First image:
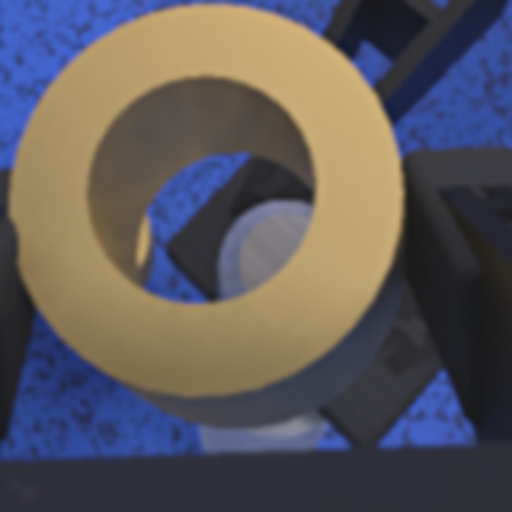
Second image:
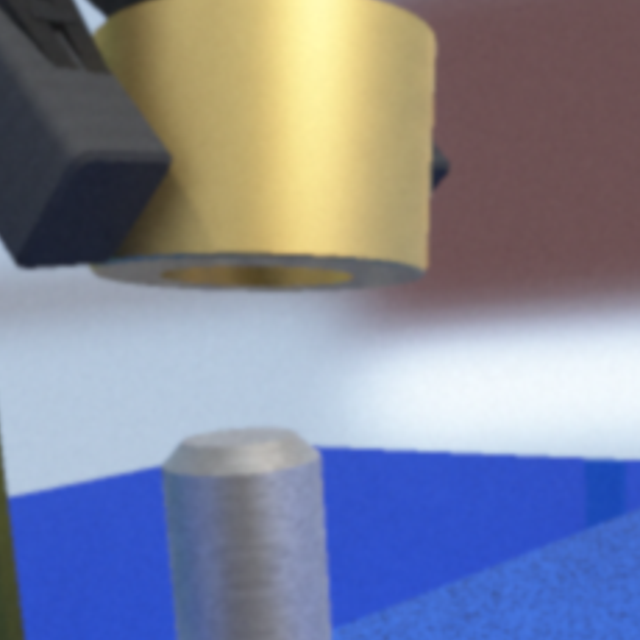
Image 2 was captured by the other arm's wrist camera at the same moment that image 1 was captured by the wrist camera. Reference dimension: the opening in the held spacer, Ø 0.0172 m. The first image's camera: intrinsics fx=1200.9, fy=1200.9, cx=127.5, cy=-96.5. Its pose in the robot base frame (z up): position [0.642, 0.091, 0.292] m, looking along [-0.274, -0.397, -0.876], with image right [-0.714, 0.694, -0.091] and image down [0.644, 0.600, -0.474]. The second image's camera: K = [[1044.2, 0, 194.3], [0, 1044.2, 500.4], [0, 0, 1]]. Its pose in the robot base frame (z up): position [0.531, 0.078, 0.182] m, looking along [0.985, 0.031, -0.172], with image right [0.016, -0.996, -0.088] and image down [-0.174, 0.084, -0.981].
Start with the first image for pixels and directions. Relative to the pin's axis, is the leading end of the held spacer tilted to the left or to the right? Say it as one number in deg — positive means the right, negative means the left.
8.2
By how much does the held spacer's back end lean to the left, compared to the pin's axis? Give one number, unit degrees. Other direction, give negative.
8.2
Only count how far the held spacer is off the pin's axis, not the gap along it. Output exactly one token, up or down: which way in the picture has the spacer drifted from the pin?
down
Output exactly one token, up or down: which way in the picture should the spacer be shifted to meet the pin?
up
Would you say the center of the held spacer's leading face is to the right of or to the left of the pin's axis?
Left
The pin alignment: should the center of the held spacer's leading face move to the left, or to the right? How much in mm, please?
Right, 5.6 mm
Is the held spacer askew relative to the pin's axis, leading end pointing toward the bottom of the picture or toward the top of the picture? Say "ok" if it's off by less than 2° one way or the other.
ok
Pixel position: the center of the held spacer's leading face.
(234, 248)
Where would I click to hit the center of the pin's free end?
(290, 264)
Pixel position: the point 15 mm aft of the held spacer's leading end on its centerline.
(208, 200)
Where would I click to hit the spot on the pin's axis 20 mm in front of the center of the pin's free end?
(301, 206)
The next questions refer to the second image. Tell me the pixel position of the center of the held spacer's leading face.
(256, 276)
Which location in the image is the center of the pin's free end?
(238, 436)
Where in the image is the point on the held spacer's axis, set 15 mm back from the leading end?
(260, 101)
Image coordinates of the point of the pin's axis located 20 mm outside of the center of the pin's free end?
(220, 196)
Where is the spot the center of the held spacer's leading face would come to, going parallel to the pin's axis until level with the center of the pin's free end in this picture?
(266, 425)
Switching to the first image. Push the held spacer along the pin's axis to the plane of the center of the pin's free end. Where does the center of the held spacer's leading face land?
(232, 283)
